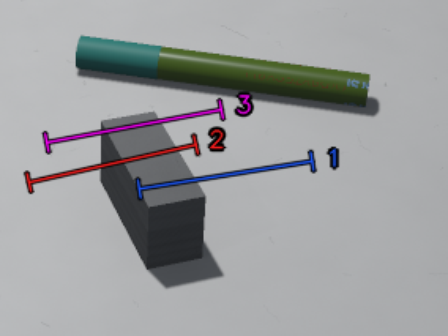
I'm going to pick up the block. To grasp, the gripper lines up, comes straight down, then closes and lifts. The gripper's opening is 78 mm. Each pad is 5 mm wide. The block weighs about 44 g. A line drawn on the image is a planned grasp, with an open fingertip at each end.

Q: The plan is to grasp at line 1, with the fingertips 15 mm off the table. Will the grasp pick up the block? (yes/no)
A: no
